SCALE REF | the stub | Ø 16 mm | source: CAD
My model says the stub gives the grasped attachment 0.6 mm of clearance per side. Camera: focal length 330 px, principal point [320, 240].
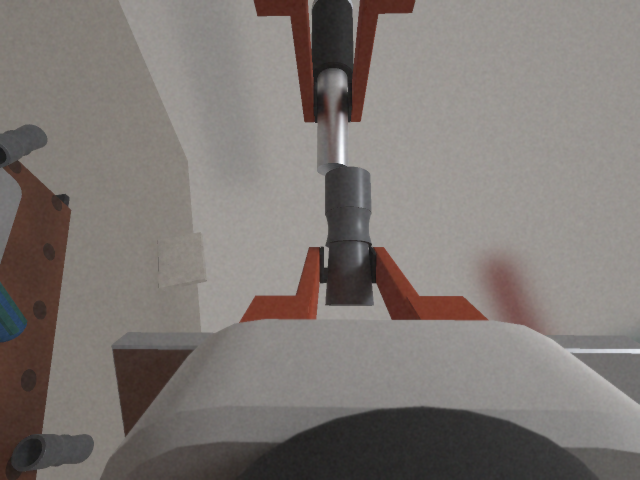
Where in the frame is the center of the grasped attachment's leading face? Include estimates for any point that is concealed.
[347, 176]
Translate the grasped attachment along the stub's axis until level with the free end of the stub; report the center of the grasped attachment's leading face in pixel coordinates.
[347, 169]
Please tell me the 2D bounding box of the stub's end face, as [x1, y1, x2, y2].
[317, 162, 348, 176]
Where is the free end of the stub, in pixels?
[332, 170]
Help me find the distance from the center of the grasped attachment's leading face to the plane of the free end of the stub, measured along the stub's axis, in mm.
3.4 mm
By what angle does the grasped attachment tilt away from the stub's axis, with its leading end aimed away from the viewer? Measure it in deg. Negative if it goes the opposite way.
0
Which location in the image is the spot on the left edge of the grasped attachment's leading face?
[325, 176]
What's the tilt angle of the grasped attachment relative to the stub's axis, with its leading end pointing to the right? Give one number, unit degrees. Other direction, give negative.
0
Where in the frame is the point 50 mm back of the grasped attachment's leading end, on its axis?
[349, 276]
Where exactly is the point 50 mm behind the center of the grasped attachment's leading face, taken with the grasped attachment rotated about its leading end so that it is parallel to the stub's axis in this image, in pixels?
[349, 276]
